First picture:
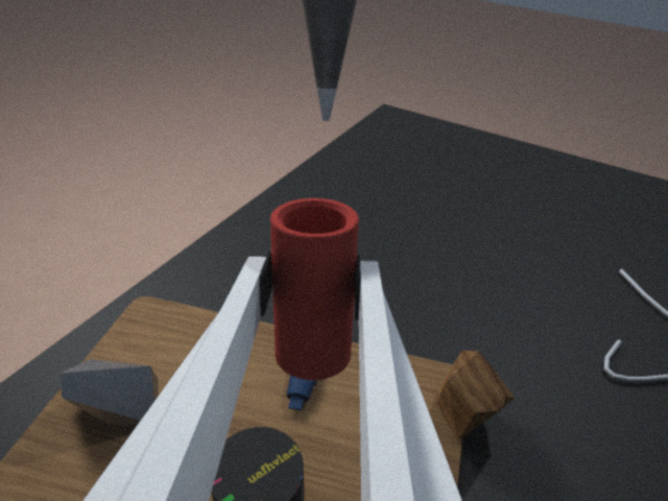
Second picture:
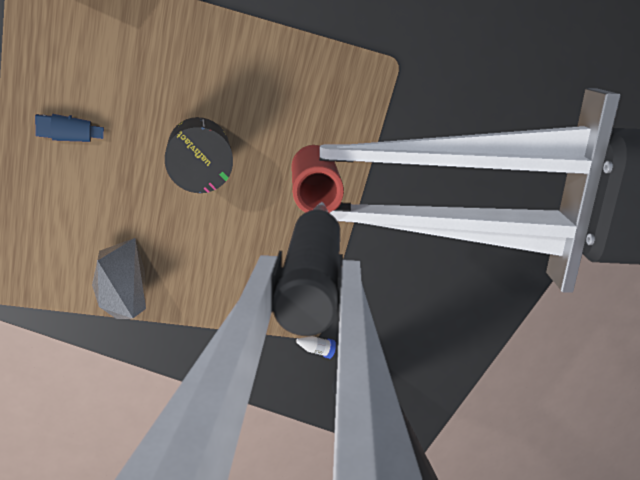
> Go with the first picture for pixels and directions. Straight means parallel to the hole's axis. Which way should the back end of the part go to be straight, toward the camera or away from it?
Toward the camera, by 6.7°.
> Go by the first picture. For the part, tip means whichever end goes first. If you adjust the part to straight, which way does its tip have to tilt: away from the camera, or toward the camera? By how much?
Away from the camera, 6.7 degrees
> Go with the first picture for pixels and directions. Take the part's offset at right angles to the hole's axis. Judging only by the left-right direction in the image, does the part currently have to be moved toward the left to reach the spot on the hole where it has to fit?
Yes
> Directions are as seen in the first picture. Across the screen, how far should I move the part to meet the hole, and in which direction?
2.4 mm to the left
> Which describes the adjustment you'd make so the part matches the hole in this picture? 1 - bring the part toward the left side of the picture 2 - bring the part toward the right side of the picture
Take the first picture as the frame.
1
